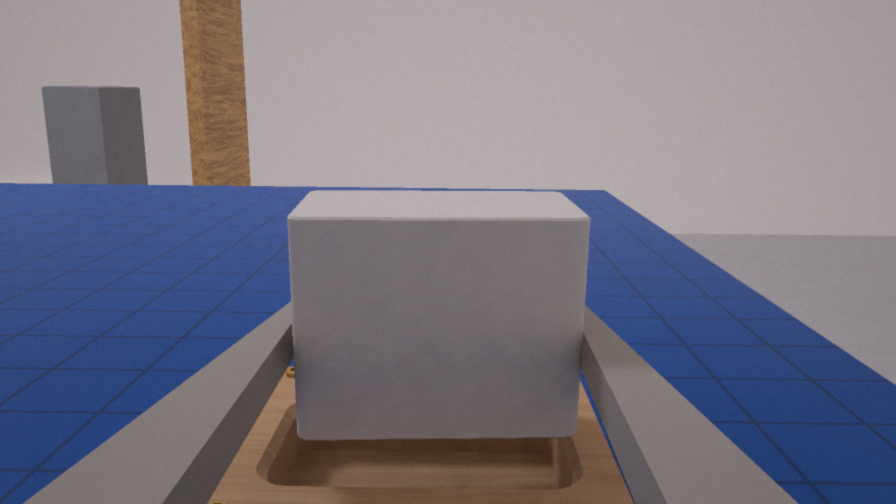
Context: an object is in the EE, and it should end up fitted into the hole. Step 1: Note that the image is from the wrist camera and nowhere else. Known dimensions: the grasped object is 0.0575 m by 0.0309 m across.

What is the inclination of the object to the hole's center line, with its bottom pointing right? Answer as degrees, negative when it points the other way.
-0.1

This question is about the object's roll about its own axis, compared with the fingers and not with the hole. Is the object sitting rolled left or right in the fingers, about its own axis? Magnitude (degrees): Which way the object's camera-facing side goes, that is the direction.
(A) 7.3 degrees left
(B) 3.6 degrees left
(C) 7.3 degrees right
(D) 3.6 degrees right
D

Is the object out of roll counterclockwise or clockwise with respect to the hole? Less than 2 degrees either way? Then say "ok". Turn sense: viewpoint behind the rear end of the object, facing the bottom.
counterclockwise

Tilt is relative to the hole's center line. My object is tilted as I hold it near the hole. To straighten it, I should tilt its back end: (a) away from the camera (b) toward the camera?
a

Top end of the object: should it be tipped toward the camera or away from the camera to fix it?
away

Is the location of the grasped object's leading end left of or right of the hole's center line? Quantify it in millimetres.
3.1 mm right

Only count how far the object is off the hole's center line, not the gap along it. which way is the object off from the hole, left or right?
right

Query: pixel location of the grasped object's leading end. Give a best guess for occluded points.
x=436, y=404

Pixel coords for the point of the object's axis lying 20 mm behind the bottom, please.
x=437, y=320

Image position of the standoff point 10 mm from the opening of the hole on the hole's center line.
x=422, y=396

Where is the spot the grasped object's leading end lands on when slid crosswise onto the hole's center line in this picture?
x=422, y=404

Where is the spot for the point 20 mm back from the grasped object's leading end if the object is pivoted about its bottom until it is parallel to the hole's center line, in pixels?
x=437, y=319

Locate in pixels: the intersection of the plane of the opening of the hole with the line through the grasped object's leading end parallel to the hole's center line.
x=436, y=437
